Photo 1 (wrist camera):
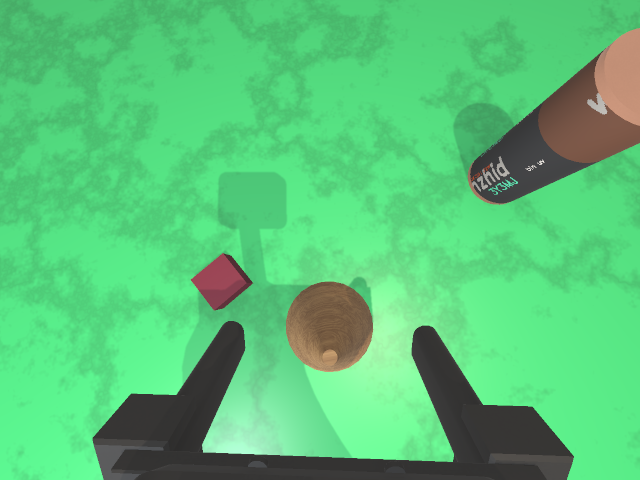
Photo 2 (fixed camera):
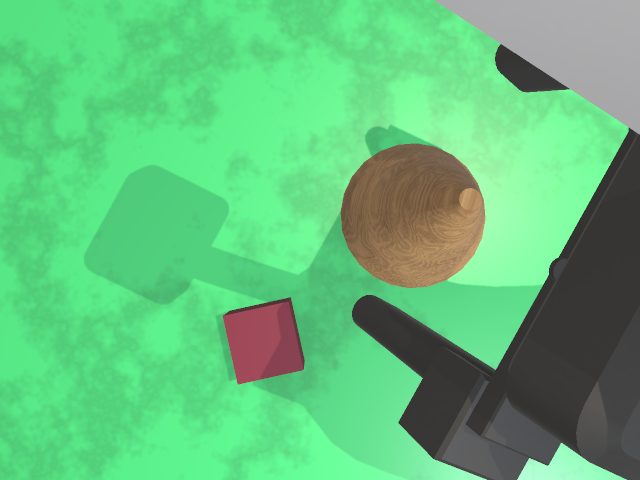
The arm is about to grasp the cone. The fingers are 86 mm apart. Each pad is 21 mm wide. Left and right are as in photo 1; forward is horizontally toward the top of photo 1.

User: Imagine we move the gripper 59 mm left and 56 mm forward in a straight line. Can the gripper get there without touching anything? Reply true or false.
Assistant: true
